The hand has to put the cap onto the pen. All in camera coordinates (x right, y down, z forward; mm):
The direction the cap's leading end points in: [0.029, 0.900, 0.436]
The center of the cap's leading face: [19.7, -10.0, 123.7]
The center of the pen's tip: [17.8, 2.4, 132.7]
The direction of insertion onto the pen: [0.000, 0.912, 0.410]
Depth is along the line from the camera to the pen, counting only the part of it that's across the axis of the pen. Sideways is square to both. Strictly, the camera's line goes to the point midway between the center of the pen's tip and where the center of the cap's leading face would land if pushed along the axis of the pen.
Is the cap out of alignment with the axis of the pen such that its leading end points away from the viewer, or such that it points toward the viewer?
away
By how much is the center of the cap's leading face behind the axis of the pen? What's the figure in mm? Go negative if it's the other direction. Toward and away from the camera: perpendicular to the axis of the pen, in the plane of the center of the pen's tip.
-2.9
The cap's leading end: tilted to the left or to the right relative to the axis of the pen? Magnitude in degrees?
right, 1°
